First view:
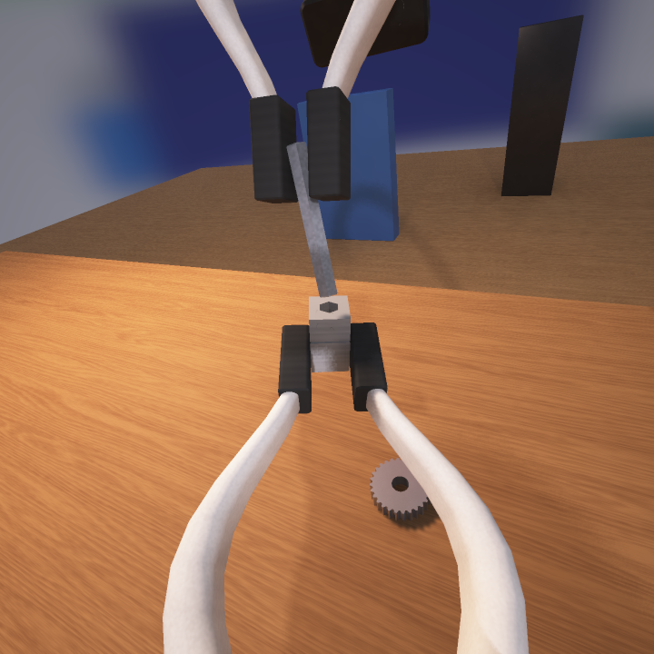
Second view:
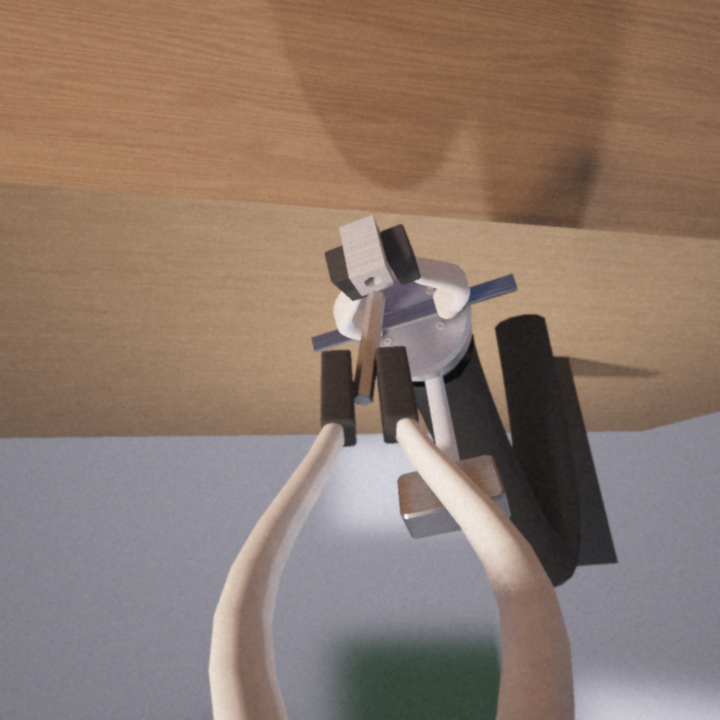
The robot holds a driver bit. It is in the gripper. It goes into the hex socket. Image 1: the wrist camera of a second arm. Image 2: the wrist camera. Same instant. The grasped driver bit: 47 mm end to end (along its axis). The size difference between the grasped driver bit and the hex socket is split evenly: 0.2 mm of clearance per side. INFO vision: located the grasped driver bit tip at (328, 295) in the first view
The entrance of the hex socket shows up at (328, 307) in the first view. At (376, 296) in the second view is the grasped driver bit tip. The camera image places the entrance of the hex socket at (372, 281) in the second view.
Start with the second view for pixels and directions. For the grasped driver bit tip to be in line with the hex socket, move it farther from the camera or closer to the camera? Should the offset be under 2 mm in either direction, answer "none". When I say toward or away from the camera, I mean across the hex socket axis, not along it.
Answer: none
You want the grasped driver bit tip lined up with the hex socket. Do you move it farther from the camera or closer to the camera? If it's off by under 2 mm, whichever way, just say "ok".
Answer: ok
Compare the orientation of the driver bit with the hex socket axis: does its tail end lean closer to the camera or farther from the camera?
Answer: Closer
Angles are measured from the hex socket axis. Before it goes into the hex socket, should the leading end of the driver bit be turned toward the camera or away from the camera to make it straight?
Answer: toward
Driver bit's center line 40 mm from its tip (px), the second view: (364, 382)
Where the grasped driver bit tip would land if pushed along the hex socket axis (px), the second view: (373, 283)
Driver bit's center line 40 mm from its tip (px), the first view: (301, 169)
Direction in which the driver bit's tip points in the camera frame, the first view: [0.21, 0.95, 0.24]
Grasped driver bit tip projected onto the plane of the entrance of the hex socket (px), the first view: (328, 309)
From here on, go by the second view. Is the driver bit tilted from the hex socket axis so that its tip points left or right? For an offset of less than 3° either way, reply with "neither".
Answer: Right
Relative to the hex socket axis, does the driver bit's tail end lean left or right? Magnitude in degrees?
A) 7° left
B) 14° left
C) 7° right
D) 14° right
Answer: B
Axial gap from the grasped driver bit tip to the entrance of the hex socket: 0.0056 m
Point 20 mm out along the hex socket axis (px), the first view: (328, 253)
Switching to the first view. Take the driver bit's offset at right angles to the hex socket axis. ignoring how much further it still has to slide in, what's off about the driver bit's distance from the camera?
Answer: it's too close
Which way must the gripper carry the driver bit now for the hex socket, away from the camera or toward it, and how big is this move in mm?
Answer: Away from the camera, 1.5 mm.
